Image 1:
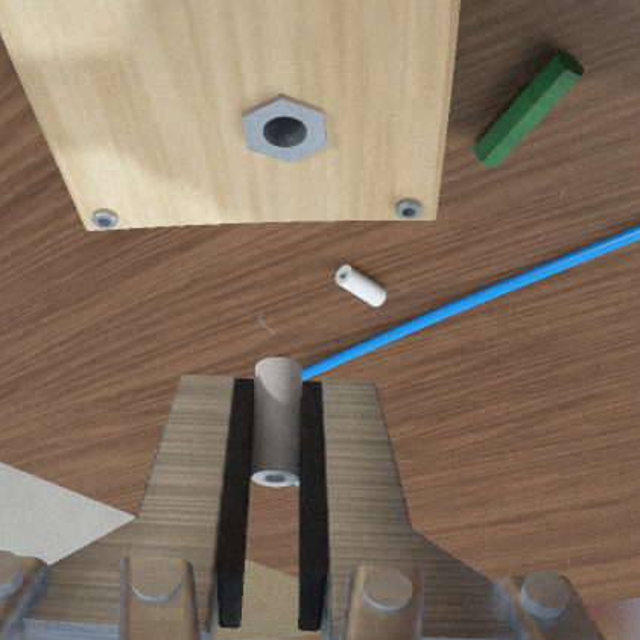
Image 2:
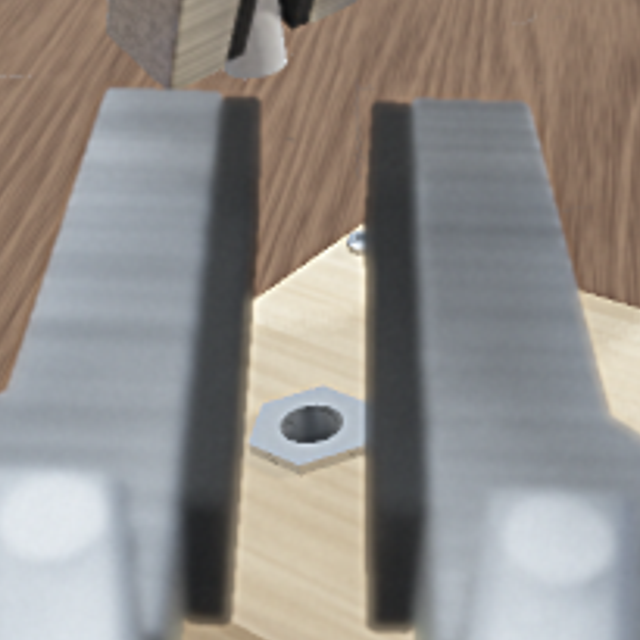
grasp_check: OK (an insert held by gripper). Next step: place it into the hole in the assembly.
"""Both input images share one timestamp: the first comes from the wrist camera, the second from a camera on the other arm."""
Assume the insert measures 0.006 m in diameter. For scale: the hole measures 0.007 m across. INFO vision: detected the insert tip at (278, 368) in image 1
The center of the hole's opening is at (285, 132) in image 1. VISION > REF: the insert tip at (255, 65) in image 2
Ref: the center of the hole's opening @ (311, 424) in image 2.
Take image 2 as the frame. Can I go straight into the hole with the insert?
Yes. It's lined up and straight, so push it straight in.
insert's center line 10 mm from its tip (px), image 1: (276, 439)
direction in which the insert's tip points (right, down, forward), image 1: [0.05, -0.92, 0.38]
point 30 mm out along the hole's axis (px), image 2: (274, 180)
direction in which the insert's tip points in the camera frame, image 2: [0.14, 0.86, 0.49]
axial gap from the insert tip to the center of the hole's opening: 0.043 m
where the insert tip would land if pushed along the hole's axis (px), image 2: (310, 423)
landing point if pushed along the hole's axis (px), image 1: (285, 133)
